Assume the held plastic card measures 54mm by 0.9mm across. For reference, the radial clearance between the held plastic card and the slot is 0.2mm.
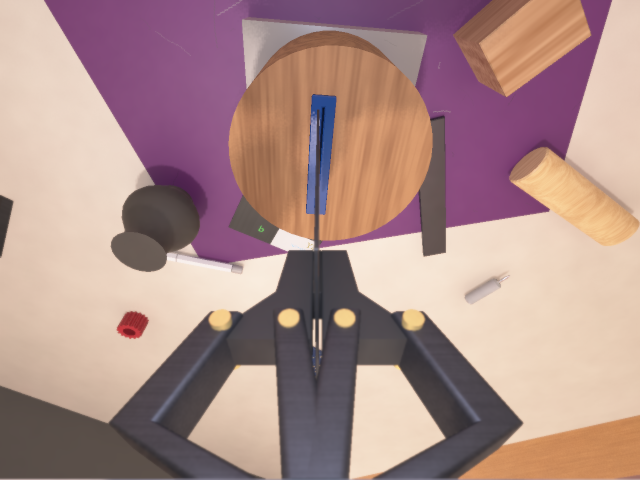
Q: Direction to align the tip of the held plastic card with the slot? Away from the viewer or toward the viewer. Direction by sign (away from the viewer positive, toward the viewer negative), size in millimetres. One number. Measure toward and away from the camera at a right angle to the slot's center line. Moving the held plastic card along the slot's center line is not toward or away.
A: 5.3
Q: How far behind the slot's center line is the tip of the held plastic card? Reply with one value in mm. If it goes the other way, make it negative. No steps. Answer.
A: -5.3
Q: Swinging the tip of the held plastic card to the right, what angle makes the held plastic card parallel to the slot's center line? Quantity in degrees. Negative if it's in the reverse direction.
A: 0
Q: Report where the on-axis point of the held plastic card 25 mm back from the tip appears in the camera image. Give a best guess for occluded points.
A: (318, 200)
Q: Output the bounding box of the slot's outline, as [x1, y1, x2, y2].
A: [315, 109, 324, 205]
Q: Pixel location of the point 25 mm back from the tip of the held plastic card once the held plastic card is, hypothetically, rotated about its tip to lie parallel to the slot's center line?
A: (318, 200)
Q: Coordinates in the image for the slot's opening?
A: (319, 162)
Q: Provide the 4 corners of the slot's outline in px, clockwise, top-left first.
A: (321, 109), (324, 110), (317, 205), (315, 205)
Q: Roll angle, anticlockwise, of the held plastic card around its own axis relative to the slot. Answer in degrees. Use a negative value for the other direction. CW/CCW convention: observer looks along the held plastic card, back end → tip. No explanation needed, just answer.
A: 4
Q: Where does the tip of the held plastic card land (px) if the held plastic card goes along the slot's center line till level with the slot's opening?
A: (318, 152)
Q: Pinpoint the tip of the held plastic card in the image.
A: (318, 171)
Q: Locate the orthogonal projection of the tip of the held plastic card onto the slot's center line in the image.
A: (319, 182)
